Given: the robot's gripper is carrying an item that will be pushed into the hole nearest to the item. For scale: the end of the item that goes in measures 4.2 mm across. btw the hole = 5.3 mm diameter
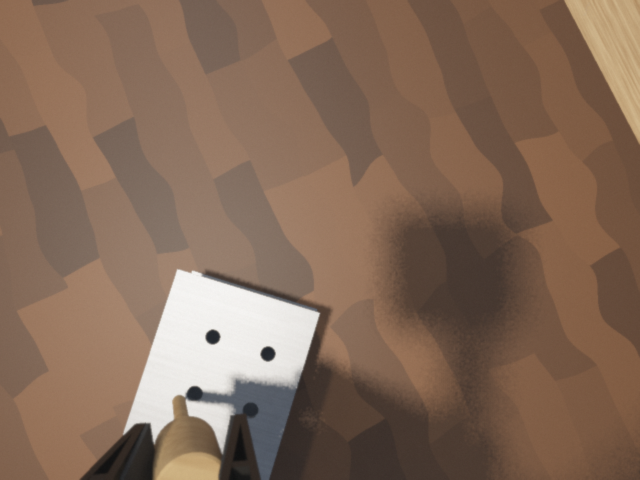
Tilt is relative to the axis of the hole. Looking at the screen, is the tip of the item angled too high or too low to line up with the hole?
Too high

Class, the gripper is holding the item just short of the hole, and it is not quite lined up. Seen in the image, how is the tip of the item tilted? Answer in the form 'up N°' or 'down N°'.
up 2.2°

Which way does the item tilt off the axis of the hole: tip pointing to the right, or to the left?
left

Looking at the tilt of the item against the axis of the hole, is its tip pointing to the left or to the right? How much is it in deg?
15.3° left

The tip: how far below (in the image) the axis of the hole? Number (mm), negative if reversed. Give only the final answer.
0.5
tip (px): (178, 401)
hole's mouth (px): (194, 393)
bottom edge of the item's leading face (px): (178, 408)
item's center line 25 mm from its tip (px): (182, 425)
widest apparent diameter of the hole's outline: 16 px
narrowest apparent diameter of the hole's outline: 16 px
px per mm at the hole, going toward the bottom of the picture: 3.1
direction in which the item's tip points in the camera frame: [-0.30, 0.04, 0.95]
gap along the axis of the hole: 8.9 mm
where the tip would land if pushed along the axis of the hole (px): (185, 395)
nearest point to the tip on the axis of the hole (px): (188, 399)
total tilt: 15.5°
